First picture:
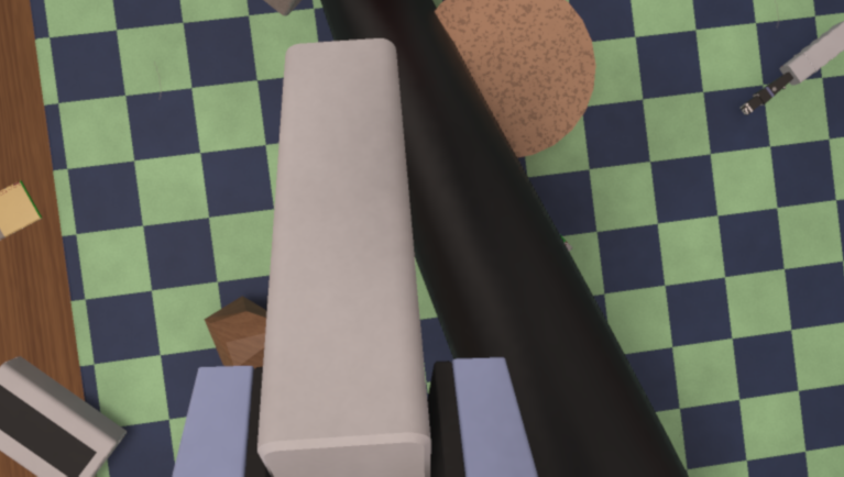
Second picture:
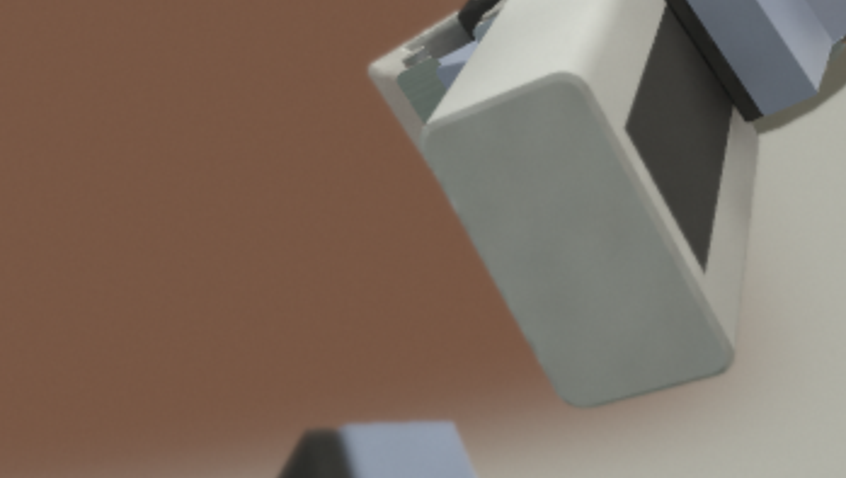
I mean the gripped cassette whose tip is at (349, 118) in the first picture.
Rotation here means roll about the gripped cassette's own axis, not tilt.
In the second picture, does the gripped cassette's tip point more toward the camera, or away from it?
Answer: toward
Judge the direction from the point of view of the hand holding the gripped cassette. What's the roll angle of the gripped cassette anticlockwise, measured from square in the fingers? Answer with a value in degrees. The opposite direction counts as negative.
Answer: 4.4
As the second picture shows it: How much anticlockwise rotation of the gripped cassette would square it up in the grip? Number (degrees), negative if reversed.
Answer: 4.4
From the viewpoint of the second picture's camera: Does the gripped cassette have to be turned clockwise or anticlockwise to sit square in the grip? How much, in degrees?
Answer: anticlockwise, 4.4°
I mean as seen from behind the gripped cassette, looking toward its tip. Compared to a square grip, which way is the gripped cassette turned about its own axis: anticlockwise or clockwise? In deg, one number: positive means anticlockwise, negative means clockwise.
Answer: 4.4
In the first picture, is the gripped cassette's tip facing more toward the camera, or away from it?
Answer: away
